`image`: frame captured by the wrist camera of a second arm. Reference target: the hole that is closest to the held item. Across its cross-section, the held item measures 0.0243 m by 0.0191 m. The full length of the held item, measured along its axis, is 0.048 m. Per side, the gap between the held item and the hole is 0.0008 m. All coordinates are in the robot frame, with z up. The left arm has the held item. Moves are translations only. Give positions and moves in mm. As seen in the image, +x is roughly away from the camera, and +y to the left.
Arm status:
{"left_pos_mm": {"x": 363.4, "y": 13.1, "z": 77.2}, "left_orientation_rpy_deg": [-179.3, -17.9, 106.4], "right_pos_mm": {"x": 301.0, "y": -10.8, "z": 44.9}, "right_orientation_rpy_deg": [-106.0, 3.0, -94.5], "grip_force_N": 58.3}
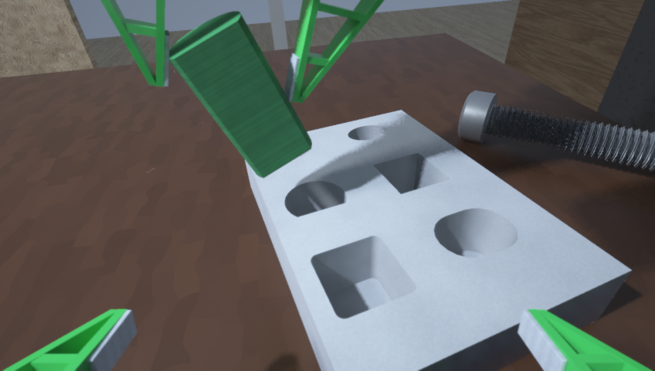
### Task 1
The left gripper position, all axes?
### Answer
{"x": 363.4, "y": 13.1, "z": 77.2}
